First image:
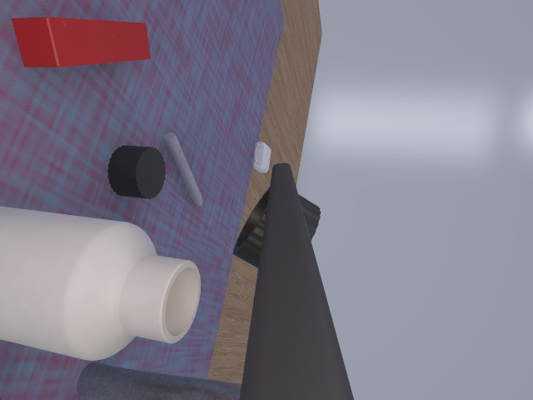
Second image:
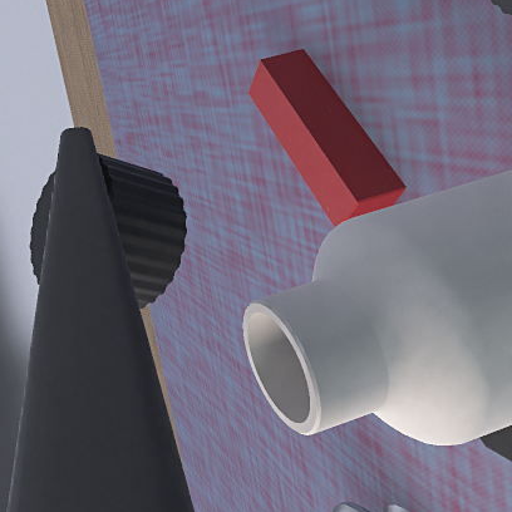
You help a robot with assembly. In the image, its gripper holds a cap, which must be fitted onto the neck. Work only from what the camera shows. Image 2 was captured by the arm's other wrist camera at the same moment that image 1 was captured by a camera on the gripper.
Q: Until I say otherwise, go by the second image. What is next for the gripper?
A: Swing the cap's back end 20° down in the image and 29° away from the camera, pivoting on its leading end. Move the cap 31 mm down in the image and 23 mm towards the camera. Then slide it straight on.

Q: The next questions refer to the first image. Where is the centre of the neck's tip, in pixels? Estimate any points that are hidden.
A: [183, 301]

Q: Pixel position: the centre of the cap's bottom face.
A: [254, 217]

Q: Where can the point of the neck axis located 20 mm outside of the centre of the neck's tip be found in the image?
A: [246, 312]

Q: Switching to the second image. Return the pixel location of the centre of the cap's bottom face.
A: [137, 239]

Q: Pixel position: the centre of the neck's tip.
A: [276, 366]

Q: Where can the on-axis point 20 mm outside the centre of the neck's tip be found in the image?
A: [172, 401]

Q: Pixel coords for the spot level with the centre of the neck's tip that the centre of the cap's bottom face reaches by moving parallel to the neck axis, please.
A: [181, 226]

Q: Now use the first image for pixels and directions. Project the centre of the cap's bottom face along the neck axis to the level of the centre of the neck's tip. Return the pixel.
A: [228, 214]

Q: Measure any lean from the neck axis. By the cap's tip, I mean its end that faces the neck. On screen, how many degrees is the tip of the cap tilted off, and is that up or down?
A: 21°, up

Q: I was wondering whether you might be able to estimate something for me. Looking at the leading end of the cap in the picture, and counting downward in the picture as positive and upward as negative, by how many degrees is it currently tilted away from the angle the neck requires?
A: -21°
